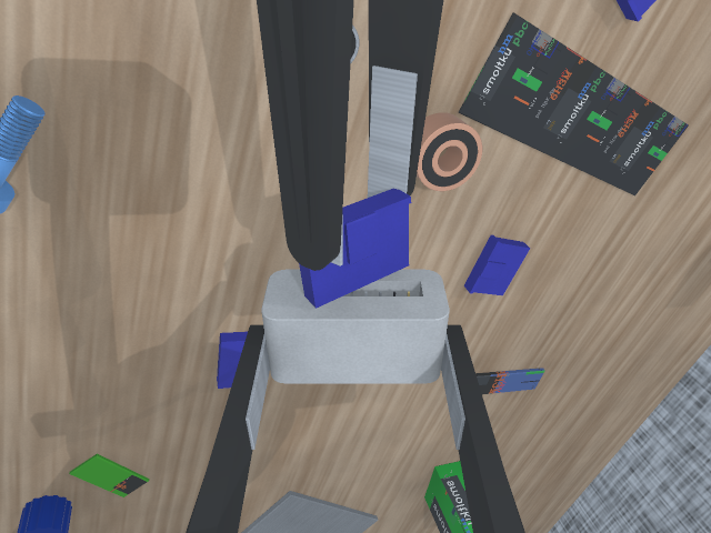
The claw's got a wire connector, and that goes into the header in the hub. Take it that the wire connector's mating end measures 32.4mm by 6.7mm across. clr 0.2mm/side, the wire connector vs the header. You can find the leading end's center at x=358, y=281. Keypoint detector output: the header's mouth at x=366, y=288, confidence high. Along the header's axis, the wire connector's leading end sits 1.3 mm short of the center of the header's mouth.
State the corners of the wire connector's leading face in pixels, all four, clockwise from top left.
x=304, y=296, x=395, y=256, x=409, y=266, x=315, y=309
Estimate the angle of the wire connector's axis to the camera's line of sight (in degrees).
52
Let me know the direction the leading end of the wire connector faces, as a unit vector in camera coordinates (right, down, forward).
[0.07, 0.80, 0.59]
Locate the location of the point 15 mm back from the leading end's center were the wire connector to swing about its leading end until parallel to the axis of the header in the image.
x=358, y=238
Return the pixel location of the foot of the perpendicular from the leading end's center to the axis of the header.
x=366, y=284
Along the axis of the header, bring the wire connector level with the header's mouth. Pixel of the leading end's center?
x=358, y=284
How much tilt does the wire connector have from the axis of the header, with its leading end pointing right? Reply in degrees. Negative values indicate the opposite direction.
4
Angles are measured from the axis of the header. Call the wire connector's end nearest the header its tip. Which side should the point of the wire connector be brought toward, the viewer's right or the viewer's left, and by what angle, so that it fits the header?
The viewer's left, 4°
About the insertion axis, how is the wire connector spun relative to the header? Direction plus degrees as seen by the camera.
CCW 33°
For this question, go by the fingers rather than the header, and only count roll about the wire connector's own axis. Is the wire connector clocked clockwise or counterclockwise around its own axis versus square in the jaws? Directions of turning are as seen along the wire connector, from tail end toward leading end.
clockwise
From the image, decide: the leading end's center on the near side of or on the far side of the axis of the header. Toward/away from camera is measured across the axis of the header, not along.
far side
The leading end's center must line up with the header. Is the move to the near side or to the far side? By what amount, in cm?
0.2 cm to the near side
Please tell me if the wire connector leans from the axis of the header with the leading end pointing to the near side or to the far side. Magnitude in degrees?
0°
